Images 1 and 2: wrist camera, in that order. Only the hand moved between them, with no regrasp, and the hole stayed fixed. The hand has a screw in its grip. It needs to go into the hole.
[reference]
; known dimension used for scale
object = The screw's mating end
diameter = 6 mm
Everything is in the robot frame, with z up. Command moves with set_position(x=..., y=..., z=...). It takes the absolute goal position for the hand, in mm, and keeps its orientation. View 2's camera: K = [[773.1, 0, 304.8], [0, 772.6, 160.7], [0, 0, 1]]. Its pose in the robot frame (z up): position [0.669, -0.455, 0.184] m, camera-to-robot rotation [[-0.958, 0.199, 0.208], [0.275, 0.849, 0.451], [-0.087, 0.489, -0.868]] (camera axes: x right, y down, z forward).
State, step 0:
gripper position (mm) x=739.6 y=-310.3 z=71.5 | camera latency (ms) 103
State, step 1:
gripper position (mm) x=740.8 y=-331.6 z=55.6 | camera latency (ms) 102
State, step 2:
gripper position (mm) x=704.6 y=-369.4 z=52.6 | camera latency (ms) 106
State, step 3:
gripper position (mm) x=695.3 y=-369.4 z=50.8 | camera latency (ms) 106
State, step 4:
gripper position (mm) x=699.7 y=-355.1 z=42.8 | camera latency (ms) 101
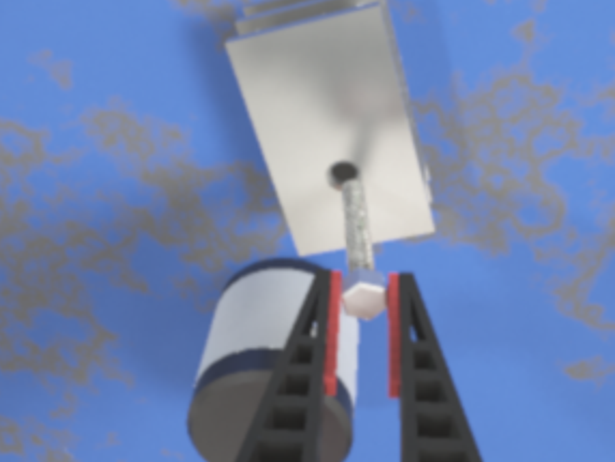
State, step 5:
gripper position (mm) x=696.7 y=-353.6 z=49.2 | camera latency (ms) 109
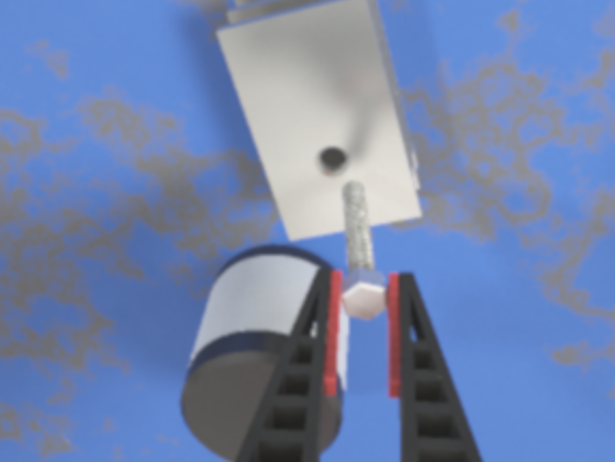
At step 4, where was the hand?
x=699.7 y=-355.1 z=42.8
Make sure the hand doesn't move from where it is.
set_position(x=696.7, y=-353.6, z=49.2)
